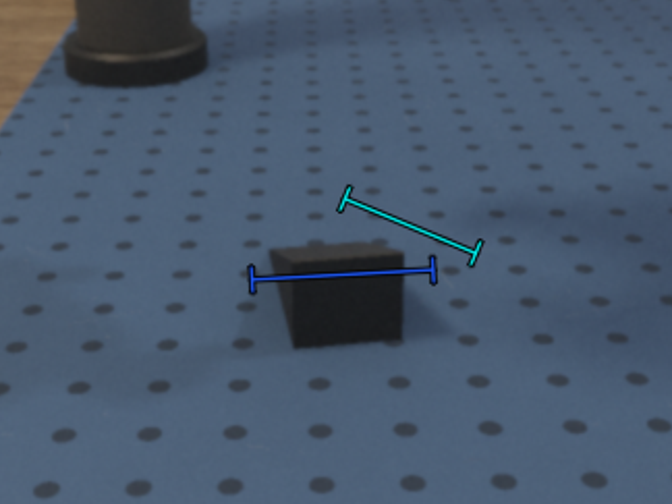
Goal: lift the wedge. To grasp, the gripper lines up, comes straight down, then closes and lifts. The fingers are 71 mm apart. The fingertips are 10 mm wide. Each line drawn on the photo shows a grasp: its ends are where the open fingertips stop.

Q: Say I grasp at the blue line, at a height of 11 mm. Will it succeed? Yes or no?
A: Yes
